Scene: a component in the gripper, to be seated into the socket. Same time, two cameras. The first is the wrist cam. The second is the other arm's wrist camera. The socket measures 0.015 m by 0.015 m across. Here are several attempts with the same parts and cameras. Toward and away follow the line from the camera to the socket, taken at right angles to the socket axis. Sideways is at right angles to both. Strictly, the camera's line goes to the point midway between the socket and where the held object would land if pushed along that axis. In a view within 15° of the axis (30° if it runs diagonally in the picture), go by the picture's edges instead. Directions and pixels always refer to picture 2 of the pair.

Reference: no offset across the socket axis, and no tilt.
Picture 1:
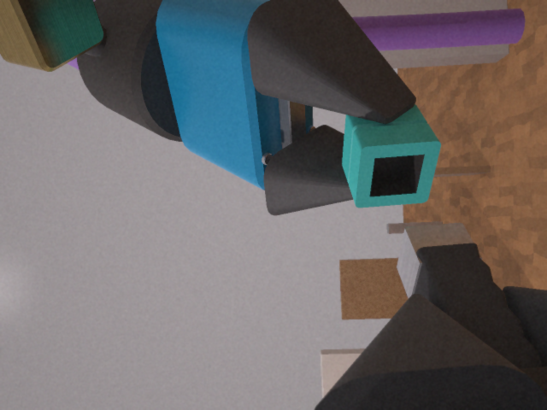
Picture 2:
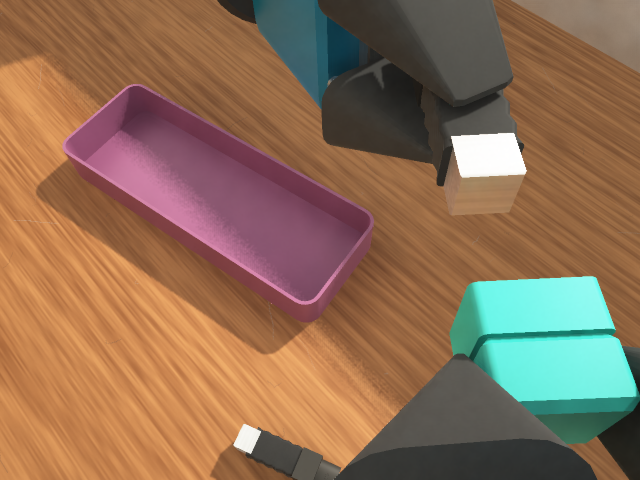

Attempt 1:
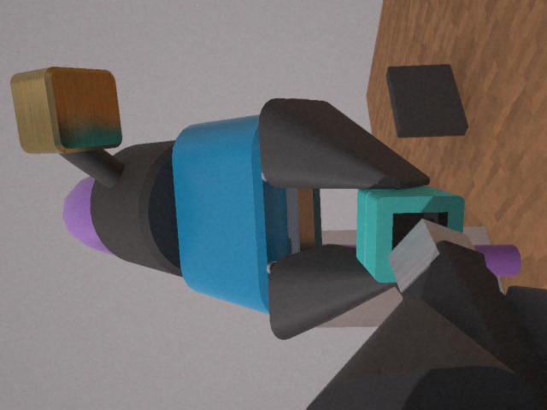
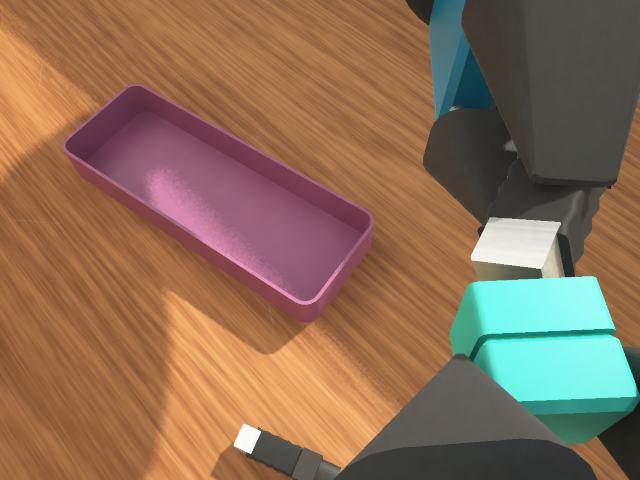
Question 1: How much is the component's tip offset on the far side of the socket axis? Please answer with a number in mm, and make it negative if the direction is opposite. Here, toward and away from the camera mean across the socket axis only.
0
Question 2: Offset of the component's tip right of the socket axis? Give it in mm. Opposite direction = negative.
0
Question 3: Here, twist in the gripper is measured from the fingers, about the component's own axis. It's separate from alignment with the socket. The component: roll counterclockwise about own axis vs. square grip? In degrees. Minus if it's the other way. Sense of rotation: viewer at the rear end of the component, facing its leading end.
-29
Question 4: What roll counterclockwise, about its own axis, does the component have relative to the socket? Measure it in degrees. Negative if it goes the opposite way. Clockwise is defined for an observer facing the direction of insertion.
-25
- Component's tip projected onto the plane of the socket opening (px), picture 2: (517, 308)

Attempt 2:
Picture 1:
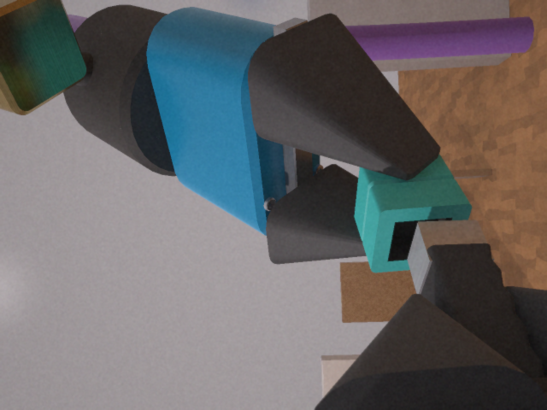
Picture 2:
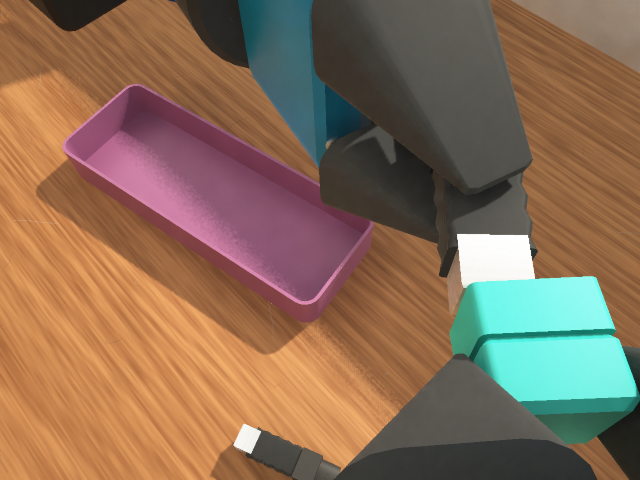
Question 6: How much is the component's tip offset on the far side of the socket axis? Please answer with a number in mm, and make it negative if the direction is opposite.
2
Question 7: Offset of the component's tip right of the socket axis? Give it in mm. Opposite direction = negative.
-5
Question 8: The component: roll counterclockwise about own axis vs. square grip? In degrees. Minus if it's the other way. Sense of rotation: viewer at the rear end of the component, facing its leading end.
0
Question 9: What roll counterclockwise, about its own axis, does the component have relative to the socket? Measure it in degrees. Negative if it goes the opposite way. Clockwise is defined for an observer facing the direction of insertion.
0
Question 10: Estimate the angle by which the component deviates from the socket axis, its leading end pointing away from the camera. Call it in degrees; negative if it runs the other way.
2
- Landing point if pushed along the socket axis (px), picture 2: (494, 318)

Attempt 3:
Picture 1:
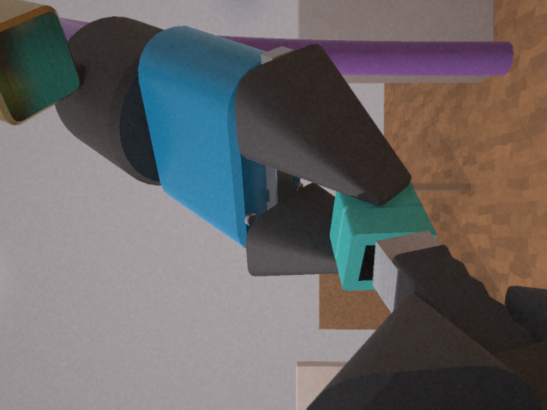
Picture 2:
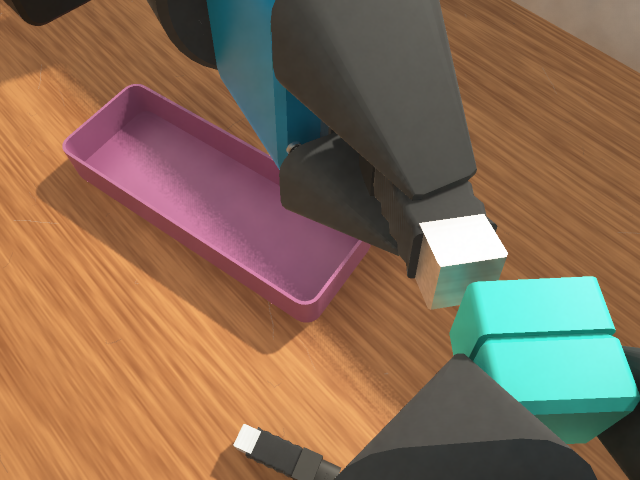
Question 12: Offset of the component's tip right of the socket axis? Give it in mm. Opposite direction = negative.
-8
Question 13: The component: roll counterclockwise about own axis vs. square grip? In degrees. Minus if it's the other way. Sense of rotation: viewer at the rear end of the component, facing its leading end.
0
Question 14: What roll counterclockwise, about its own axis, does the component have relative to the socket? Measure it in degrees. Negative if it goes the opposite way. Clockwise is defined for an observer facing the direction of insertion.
3
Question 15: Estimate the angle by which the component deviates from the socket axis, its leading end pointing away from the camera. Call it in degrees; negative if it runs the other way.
-6
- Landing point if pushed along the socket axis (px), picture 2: (473, 310)
